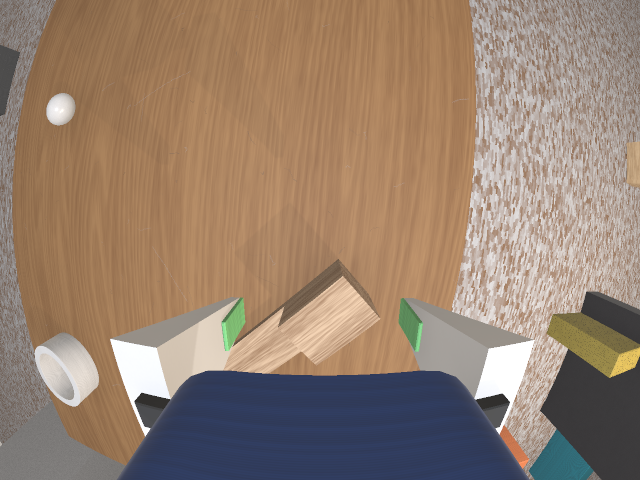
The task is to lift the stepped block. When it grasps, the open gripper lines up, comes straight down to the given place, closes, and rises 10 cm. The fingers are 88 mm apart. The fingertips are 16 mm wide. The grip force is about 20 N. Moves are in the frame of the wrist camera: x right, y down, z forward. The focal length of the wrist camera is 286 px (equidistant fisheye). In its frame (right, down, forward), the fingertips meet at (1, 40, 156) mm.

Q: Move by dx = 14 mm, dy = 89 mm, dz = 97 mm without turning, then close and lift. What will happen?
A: The fingers miss it, and close on air.
